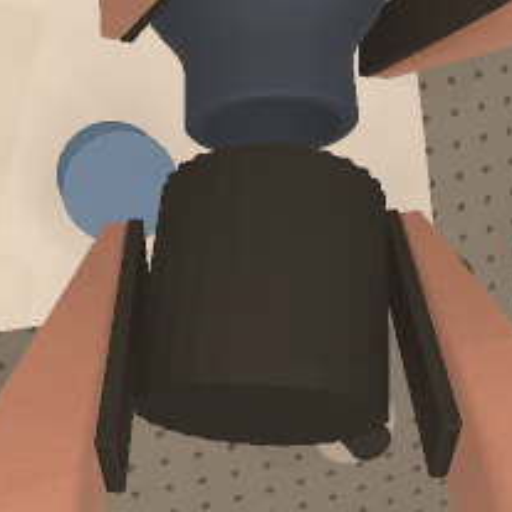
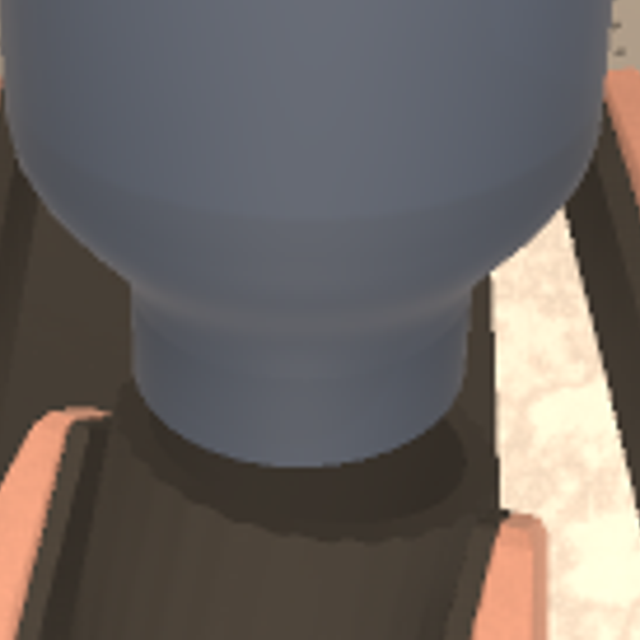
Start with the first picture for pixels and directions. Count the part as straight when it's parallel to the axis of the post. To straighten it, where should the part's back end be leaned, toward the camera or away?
It should be leaned away from the camera.

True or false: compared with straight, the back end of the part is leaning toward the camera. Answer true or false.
true

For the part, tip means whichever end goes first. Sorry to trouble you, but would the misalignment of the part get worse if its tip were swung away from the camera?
Yes

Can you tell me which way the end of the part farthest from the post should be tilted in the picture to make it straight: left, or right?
Right

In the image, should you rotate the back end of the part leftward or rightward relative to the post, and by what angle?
Rightward, 5°

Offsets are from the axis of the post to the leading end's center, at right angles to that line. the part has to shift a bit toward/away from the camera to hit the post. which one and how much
toward, 3.1 mm

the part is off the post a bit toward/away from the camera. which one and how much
away, 3.1 mm

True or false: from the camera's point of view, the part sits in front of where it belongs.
False
